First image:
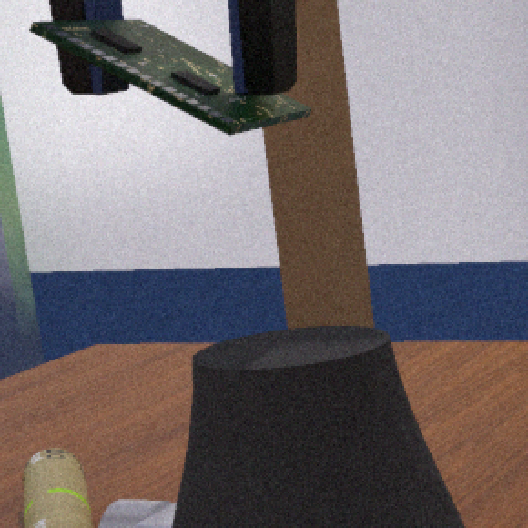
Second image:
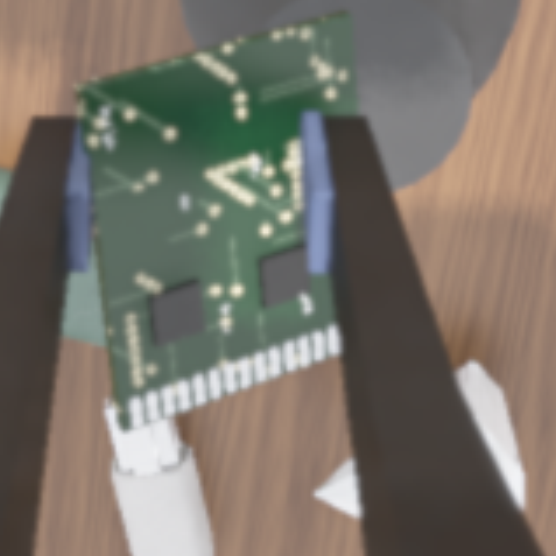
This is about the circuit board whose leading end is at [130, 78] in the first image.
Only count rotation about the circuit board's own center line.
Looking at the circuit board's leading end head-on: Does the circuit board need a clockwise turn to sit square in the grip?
No

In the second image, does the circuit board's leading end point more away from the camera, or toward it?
Away

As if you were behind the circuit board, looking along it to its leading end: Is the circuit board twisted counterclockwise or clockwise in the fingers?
Counterclockwise

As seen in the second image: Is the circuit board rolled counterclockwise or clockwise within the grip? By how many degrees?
Counterclockwise, 28 degrees
